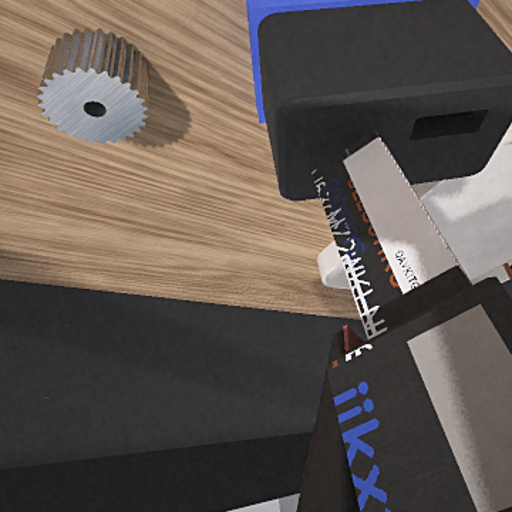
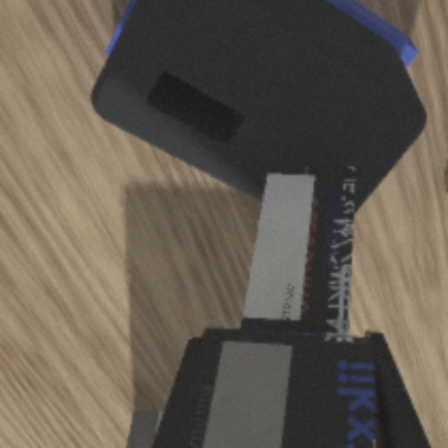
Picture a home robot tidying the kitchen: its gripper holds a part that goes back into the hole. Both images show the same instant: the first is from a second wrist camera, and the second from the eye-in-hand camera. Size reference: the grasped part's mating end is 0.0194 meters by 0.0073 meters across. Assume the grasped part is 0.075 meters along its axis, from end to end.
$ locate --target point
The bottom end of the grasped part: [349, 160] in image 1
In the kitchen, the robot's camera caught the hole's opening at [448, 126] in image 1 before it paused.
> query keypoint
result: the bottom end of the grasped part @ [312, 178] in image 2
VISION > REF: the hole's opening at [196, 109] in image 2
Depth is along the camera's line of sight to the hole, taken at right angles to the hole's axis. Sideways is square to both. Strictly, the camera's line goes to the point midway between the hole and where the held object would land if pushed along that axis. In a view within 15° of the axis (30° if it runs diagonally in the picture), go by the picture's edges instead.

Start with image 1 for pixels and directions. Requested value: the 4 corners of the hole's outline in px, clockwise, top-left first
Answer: [416, 118], [489, 109], [477, 132], [409, 141]
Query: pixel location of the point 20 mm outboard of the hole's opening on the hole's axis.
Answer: [481, 183]
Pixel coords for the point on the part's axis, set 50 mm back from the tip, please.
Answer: [432, 336]
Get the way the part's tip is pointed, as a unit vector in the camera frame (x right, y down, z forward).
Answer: [-0.19, -0.63, 0.75]
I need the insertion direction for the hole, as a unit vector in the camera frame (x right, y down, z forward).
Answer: [-0.19, -0.79, 0.59]
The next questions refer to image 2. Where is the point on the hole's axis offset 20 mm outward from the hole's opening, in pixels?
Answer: [187, 152]
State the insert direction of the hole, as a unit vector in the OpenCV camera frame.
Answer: [-0.01, -0.57, 0.82]
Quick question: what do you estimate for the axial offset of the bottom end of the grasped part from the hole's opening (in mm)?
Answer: 6.0 mm
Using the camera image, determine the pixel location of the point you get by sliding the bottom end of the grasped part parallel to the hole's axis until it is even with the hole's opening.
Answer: [310, 165]
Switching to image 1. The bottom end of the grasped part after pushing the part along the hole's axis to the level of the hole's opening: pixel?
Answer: [343, 143]
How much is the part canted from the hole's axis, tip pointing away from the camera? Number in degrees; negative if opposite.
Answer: +12
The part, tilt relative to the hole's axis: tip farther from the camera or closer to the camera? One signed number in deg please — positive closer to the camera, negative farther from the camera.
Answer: -12
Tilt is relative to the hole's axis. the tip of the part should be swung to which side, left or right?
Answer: right
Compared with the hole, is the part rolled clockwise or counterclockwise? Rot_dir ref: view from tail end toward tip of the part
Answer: Counterclockwise
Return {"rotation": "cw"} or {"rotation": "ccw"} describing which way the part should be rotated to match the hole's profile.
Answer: {"rotation": "cw"}
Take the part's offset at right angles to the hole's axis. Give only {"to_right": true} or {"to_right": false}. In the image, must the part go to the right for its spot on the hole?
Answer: {"to_right": true}
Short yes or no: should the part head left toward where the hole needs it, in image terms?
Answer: No
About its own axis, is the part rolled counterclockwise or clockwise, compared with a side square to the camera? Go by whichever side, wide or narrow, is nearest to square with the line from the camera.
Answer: Counterclockwise
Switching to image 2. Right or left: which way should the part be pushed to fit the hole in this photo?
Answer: It should be pushed to the left.
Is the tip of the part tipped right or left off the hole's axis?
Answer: Right
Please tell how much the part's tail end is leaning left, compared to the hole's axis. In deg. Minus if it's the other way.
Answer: +6
